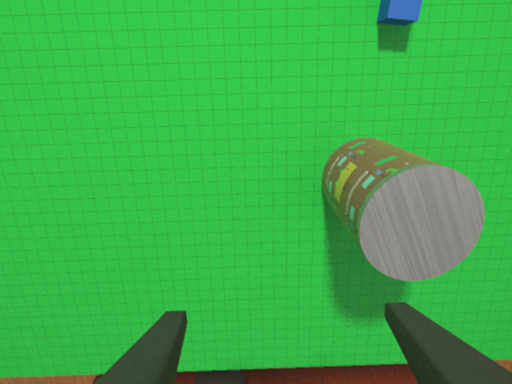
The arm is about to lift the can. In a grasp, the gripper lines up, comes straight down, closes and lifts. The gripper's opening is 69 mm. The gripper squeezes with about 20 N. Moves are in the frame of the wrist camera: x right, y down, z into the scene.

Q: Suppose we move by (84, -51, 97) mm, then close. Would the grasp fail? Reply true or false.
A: true

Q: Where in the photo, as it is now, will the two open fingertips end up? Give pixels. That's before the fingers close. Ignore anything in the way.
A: (350, 179) and (457, 175)

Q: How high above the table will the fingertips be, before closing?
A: 86 mm

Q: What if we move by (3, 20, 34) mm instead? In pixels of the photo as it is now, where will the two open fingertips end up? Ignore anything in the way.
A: (208, 333) and (361, 327)
